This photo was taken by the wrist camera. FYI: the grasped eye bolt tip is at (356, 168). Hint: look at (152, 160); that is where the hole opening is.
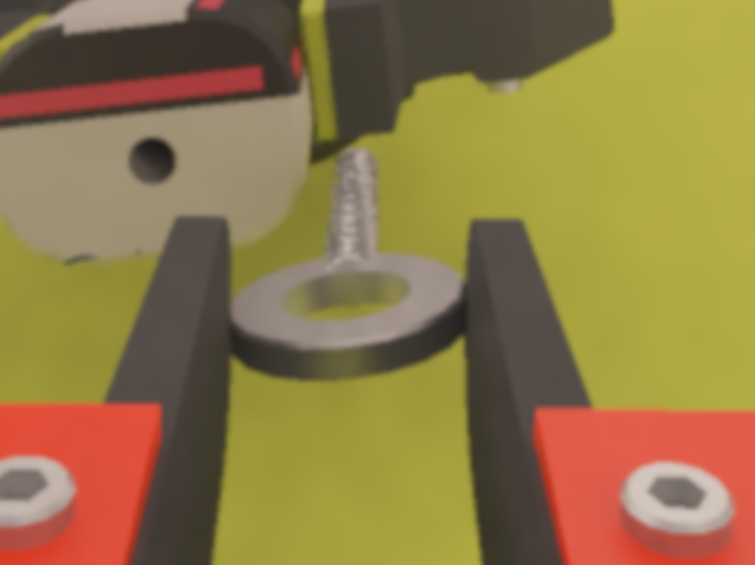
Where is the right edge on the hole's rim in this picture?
(176, 160)

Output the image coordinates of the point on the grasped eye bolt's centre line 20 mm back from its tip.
(352, 242)

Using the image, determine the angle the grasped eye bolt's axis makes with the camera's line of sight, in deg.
16.0

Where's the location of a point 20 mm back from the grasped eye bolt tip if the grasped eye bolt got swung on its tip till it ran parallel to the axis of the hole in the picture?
(357, 231)

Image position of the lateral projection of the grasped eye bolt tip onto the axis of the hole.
(151, 163)

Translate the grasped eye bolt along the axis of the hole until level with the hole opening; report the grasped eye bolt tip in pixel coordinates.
(356, 165)

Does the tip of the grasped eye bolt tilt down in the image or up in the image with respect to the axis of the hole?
up

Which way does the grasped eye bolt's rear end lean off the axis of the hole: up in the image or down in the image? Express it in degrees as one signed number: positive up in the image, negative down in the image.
-2.4

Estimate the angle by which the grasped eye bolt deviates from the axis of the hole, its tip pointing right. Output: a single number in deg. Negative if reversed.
1.2

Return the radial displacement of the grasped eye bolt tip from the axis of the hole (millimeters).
18
